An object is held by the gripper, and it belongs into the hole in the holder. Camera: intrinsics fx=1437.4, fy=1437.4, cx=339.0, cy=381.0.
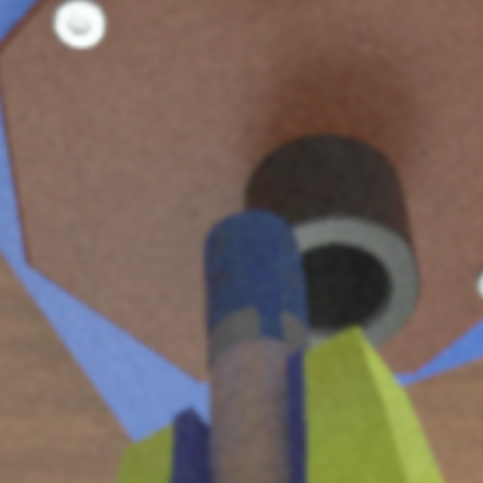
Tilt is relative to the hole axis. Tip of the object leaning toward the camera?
Yes

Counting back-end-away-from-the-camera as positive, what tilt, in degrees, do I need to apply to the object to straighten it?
-2 degrees

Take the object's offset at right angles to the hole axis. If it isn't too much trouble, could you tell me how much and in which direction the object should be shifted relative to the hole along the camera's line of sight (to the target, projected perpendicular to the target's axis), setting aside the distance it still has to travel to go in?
13.1 mm away from the camera

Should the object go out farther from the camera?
Yes

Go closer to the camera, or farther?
Farther.

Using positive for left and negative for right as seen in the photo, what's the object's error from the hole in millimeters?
+9.0 mm
